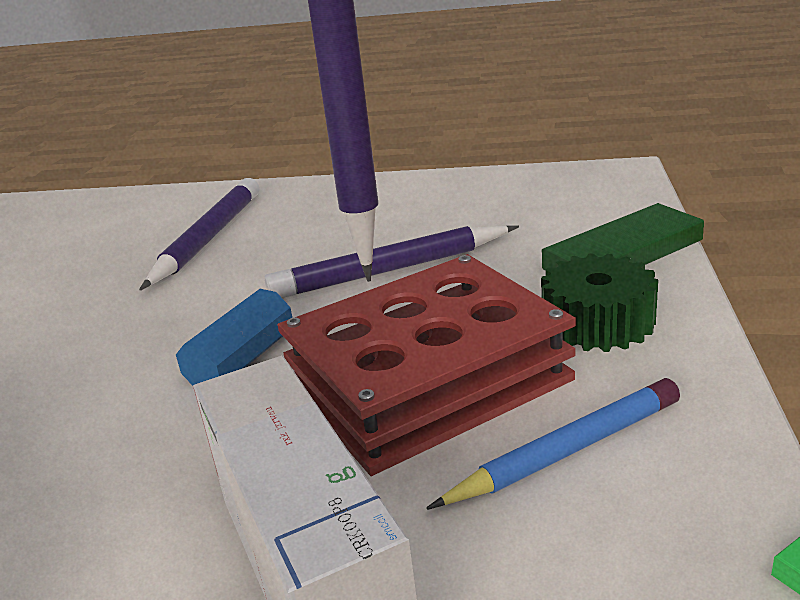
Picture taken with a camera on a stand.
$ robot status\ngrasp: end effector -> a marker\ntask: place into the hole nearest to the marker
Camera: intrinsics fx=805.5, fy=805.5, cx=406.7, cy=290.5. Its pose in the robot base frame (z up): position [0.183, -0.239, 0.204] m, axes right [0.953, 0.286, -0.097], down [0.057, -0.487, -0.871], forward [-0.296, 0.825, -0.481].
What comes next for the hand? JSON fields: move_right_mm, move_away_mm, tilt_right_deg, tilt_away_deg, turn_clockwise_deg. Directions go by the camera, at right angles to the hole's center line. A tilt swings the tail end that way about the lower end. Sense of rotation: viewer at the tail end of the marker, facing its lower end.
{"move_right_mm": 0.2, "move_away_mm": -0.4, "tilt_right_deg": 0, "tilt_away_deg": 0, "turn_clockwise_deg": 0}
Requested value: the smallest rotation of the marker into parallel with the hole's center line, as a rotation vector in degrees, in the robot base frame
[0, 0, 0]
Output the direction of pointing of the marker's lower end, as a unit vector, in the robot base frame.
[0.00, 0.00, -1.00]
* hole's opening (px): (379, 354)
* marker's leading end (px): (369, 280)
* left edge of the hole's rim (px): (355, 358)
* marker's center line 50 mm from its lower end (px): (351, 153)
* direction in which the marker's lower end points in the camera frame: [0.10, 0.87, 0.48]
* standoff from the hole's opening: 33.0 mm
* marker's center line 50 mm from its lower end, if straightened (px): (351, 153)
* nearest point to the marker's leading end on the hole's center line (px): (369, 281)
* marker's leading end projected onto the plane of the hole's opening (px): (379, 354)
